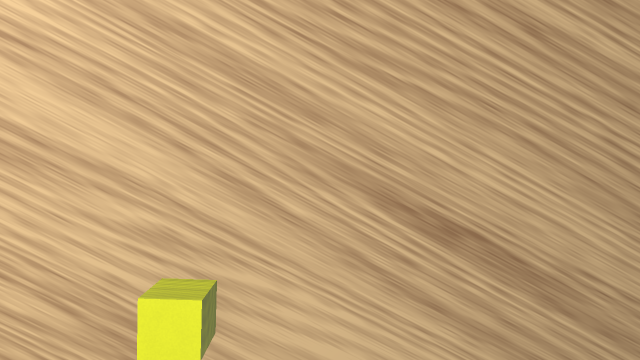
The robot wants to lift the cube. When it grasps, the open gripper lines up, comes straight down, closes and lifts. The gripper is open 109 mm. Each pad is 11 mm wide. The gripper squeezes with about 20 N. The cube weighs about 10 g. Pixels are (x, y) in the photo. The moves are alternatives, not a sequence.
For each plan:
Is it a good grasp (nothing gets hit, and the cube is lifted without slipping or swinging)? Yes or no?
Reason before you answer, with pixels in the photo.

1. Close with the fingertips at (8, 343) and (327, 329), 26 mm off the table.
Way in: clear.
Between the pads: nothing. They close 3 mm short of it.
Answer: No

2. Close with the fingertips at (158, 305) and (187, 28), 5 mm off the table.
Way in: a finger hits the cube at (137, 326).
Answer: No

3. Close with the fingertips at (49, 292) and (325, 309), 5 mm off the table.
Way in: clear.
The fingers overlap it by 17 mm from their tips.
Width at the pads: 21 mm
Once gripped, the pads press on it head-on.
Weight: about 10 g
Center of mass: (179, 317), 4 mm horizontally from the middle of where it's gripped
The pads can hold that.
Answer: Yes
